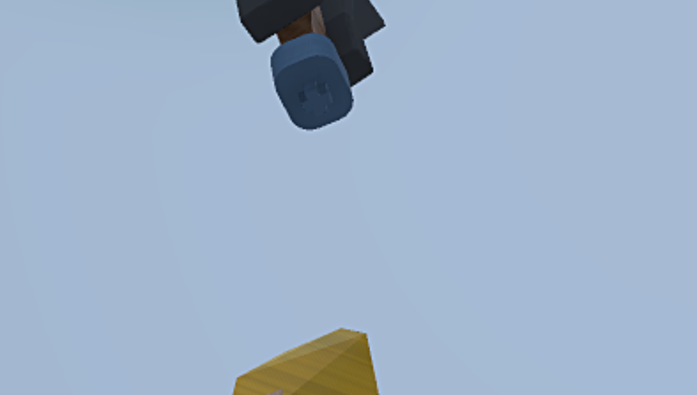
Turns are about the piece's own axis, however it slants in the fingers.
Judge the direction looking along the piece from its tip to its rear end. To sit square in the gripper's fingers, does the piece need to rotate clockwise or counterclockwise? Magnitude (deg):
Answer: counterclockwise, 10 degrees
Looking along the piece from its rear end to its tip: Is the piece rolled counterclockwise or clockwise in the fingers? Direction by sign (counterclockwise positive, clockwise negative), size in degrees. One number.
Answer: 10
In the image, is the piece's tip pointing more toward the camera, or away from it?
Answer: toward
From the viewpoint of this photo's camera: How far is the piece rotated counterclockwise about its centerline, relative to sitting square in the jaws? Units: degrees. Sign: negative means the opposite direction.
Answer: -10
